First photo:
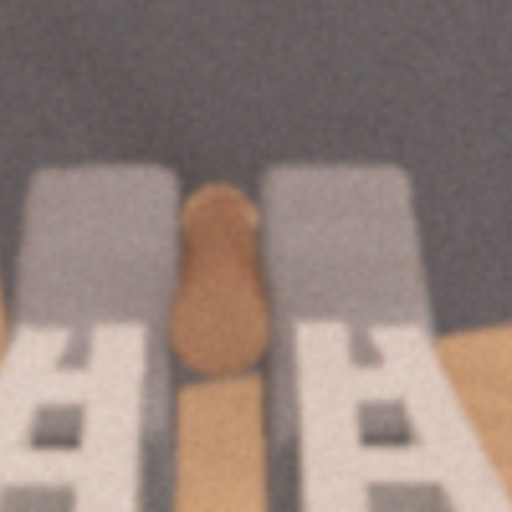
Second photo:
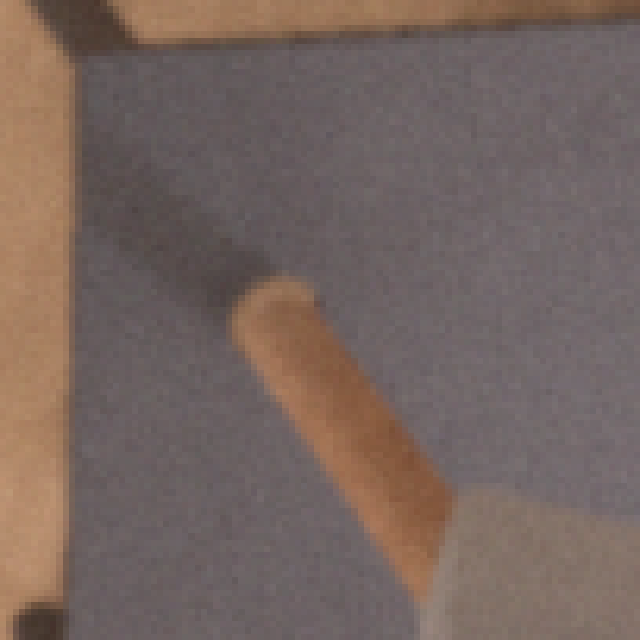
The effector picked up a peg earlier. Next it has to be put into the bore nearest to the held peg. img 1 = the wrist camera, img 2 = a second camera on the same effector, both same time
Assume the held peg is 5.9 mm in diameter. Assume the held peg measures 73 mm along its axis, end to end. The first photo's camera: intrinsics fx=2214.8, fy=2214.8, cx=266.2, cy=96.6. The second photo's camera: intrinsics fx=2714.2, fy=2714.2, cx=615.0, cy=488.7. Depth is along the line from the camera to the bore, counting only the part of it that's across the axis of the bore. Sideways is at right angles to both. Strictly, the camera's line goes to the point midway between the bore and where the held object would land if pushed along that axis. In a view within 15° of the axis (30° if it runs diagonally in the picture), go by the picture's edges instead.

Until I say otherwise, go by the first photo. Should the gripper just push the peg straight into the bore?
Yes. It's lined up and straight, so push it straight in.
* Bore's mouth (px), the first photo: (219, 222)
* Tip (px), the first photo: (220, 224)
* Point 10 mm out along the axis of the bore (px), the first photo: (219, 232)
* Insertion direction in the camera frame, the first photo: [-0.02, -0.03, 1.00]
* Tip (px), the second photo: (283, 334)
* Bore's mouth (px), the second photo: (276, 322)
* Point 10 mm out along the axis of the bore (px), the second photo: (324, 389)
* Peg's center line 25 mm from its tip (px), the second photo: (413, 515)
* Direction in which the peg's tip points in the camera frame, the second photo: [-0.43, -0.51, 0.75]
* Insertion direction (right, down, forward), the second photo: [-0.43, -0.51, 0.75]
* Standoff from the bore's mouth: 0.17 cm
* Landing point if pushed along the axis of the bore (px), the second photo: (275, 323)
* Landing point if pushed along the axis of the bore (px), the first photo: (220, 222)

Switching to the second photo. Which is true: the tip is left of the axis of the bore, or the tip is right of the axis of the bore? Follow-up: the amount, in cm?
Left, 0.01 cm

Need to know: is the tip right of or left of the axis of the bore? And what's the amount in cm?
Left, 0.01 cm
